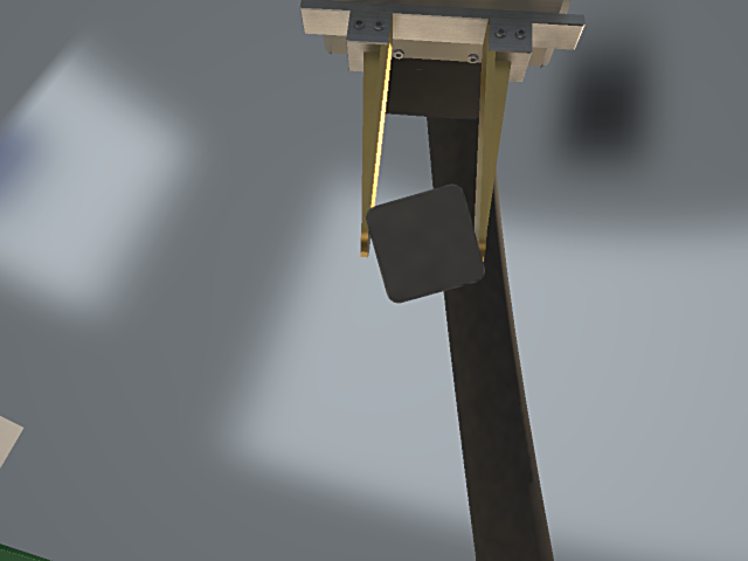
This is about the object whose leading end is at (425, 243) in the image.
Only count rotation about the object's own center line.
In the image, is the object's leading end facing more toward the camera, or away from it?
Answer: toward
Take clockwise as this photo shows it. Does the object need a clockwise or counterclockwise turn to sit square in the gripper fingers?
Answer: clockwise
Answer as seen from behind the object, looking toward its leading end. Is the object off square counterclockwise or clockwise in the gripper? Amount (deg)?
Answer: clockwise, 20.5°
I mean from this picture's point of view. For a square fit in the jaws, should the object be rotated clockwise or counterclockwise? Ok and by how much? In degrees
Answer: clockwise, 20.5°
